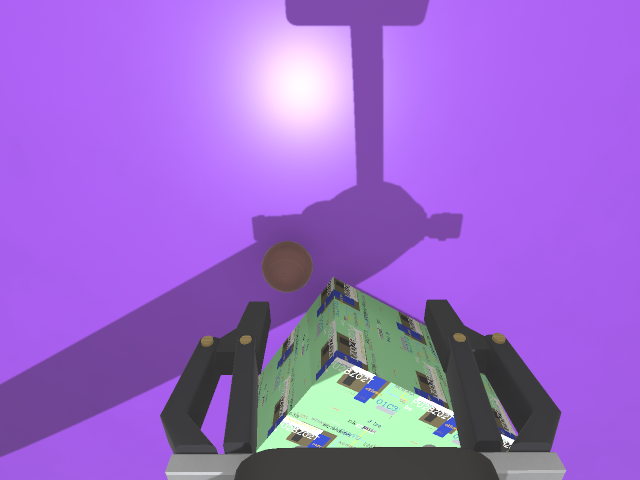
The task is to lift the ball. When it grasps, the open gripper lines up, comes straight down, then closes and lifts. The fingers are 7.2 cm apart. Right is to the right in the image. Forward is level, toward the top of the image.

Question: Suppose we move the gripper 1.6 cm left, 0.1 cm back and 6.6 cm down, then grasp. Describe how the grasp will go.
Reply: A finger catches its edge, and pushes it aside.

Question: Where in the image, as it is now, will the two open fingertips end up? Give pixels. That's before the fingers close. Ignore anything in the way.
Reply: (258, 246) and (373, 245)

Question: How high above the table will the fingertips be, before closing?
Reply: 2.0 cm

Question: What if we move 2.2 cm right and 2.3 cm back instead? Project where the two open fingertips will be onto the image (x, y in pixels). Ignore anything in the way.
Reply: (317, 349) and (464, 348)

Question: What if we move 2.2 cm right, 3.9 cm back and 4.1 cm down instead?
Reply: (317, 320) and (435, 319)

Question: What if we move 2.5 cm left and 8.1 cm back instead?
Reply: (234, 425) and (362, 425)

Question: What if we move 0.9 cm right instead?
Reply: (288, 312) and (443, 310)

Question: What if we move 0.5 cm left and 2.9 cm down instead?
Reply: (268, 278) and (403, 276)

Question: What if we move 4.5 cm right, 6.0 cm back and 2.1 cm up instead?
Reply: (364, 437) and (512, 436)

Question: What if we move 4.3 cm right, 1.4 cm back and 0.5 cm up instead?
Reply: (362, 343) and (516, 342)

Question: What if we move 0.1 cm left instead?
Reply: (267, 311) and (423, 310)
